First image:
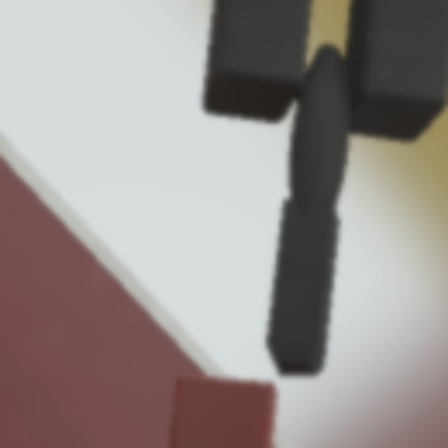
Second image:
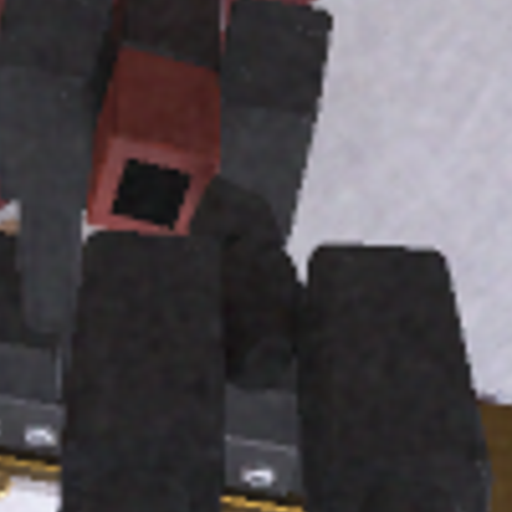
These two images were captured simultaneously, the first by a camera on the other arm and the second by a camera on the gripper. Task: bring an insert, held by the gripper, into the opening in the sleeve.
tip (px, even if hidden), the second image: (225, 208)
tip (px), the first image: (294, 369)
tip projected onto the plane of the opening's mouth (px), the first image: (291, 390)
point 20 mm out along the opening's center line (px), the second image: (142, 315)
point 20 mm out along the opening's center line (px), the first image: (247, 199)
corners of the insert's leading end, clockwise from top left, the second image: (216, 180), (255, 199), (235, 237), (196, 218)
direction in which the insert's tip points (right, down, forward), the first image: [-0.14, 0.94, -0.31]
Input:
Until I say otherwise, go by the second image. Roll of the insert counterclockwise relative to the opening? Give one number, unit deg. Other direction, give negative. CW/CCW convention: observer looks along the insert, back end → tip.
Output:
-11
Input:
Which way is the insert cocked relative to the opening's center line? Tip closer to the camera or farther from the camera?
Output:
farther
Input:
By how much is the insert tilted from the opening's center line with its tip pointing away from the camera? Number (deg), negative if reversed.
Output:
15
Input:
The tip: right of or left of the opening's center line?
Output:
right
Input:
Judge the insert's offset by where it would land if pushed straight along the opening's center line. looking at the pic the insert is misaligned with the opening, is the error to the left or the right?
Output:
to the right
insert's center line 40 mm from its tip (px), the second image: (266, 362)
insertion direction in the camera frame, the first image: [-0.10, 0.99, -0.04]
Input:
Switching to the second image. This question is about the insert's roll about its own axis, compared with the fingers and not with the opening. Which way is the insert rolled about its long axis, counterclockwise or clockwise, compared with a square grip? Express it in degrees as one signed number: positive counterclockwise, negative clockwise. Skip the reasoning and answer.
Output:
-23
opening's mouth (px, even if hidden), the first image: (229, 383)
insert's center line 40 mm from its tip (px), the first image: (329, 55)
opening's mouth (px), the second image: (151, 194)
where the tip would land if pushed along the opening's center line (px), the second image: (225, 195)
